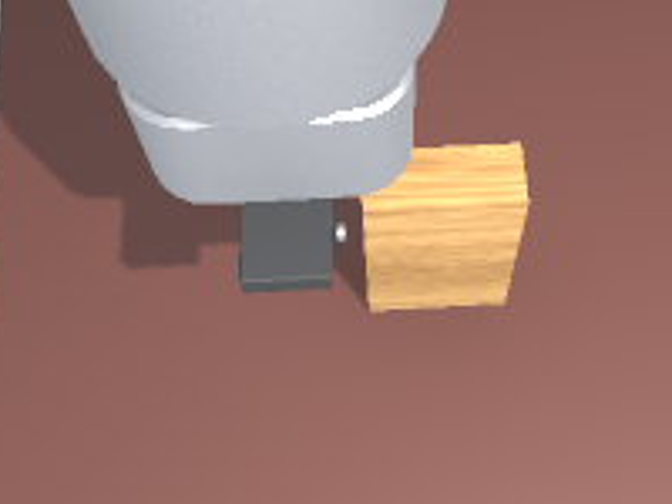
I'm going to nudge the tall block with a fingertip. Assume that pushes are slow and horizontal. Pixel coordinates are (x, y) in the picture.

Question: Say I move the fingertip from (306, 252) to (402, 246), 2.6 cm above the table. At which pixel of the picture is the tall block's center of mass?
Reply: (438, 234)

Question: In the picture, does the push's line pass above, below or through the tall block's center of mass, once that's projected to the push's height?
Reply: Through it

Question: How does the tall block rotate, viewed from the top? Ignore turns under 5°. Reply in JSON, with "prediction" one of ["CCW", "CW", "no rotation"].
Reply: {"prediction": "no rotation"}
